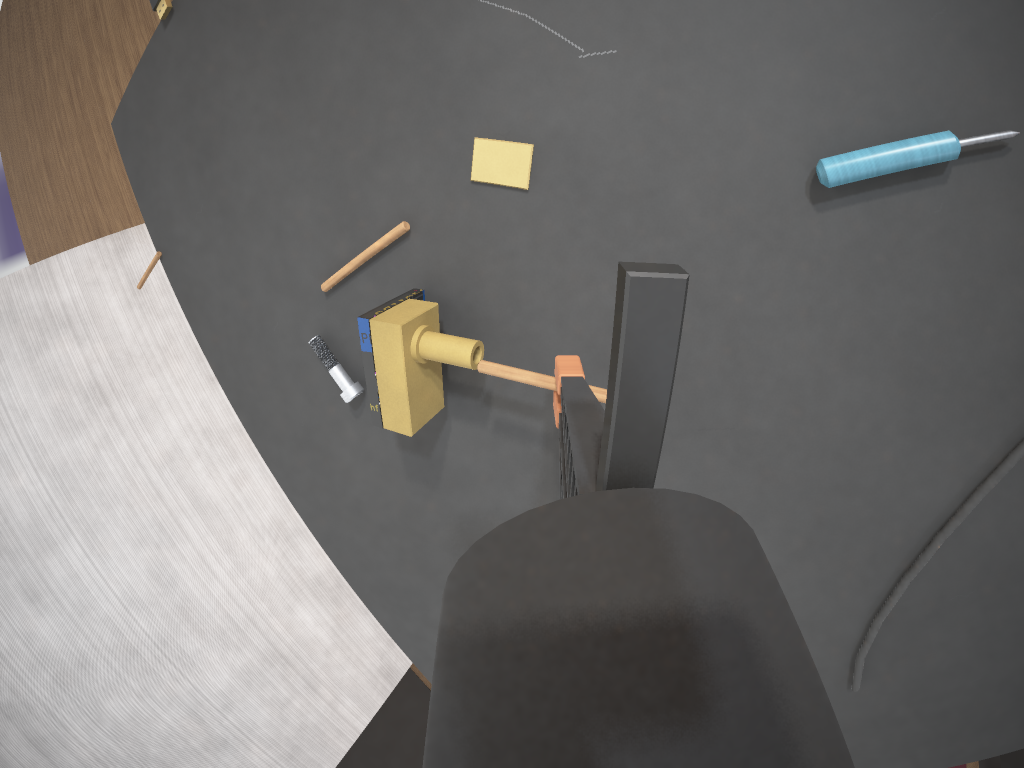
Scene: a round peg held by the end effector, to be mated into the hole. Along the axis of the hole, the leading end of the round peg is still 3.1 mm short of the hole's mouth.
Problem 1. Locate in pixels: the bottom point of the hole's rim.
[475, 363]
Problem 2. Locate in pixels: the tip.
[479, 365]
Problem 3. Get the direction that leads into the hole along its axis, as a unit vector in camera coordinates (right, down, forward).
[-0.91, -0.21, 0.36]
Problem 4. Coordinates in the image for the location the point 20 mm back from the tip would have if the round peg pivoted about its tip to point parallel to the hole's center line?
[530, 376]
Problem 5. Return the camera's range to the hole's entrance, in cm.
18.6 cm
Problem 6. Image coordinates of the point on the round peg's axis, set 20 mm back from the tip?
[530, 377]
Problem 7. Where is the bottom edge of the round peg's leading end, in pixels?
[478, 370]
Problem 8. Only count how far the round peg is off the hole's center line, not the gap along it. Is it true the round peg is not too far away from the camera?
Yes
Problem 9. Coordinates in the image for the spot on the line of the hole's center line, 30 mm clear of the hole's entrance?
[552, 371]
